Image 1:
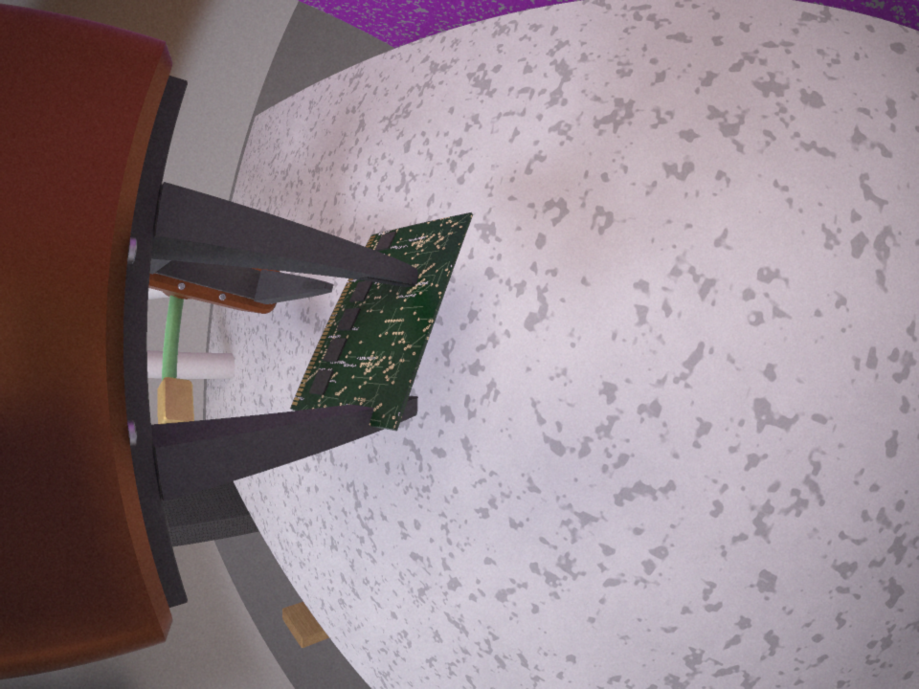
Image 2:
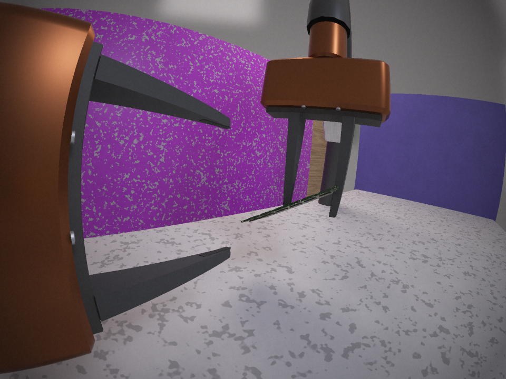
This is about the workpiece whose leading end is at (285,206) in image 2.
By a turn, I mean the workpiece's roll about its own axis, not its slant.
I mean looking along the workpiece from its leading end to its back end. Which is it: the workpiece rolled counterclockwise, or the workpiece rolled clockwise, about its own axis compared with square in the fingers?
Counterclockwise
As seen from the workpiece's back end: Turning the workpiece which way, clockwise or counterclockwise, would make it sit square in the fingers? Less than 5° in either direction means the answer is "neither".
Counterclockwise
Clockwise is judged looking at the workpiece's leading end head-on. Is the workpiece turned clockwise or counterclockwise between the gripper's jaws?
Counterclockwise
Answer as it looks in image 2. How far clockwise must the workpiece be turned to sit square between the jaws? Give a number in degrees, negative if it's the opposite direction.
30
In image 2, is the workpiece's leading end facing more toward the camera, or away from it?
Toward
